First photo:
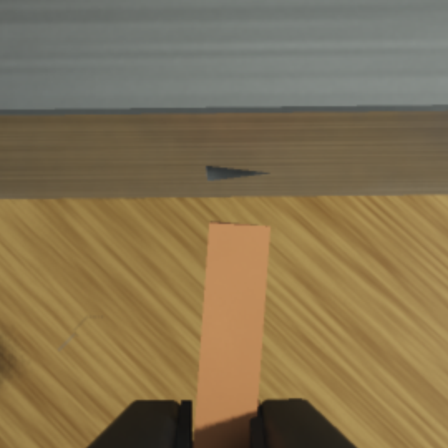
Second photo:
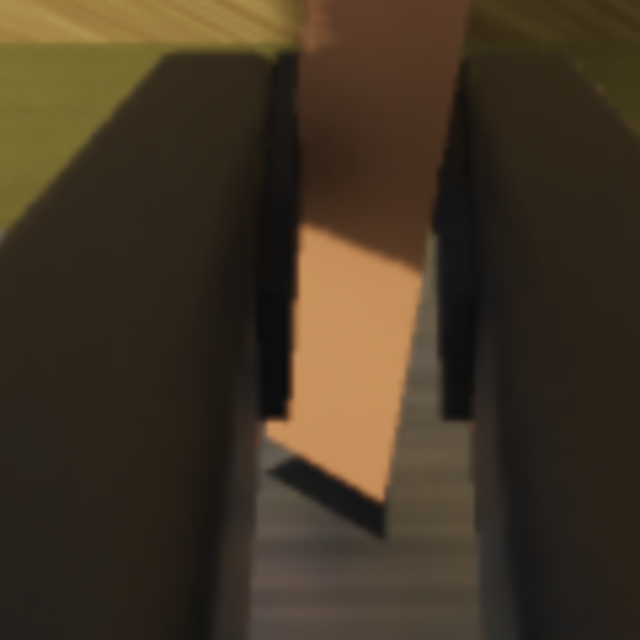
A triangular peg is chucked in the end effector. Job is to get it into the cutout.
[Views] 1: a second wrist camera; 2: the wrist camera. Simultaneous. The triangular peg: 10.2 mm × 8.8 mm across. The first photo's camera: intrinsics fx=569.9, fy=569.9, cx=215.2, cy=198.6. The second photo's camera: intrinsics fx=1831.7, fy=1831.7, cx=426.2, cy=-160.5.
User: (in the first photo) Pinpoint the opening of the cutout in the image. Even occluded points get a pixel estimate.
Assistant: x=228, y=173

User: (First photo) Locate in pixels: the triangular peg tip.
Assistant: x=230, y=223

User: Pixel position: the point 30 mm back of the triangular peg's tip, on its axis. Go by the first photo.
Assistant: x=215, y=428

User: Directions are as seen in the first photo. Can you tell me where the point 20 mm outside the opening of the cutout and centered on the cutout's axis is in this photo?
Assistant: x=230, y=310

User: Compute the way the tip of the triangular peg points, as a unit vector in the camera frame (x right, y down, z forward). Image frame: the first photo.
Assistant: [0.07, -1.00, 0.01]

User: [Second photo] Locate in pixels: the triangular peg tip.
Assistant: x=343, y=437

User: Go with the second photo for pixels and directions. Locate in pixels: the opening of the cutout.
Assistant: x=346, y=471

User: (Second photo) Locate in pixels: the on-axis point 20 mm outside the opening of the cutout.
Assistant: x=344, y=365

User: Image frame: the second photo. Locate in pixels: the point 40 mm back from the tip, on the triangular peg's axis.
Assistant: x=392, y=92

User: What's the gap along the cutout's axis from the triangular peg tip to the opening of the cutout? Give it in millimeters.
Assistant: 7 mm

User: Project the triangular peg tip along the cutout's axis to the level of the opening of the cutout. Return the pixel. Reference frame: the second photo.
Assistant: x=344, y=474

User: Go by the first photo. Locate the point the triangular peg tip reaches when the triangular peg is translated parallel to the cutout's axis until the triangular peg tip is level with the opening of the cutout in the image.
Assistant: x=229, y=173

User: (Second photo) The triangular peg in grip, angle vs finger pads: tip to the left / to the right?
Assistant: left

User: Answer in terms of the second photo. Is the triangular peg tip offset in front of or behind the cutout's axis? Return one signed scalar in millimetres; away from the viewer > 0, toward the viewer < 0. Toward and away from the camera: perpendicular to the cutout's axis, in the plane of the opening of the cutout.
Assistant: 0

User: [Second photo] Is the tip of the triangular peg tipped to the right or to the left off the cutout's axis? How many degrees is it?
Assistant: left, 5 degrees

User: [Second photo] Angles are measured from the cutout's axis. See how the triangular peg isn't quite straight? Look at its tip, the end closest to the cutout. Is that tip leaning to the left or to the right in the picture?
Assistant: Left

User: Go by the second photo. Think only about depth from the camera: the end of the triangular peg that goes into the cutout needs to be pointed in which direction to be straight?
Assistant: Away from the camera

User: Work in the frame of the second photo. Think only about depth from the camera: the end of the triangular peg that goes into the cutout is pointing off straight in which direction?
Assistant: Toward the camera

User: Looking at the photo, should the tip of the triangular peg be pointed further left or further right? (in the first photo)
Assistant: It should be pointed further left.
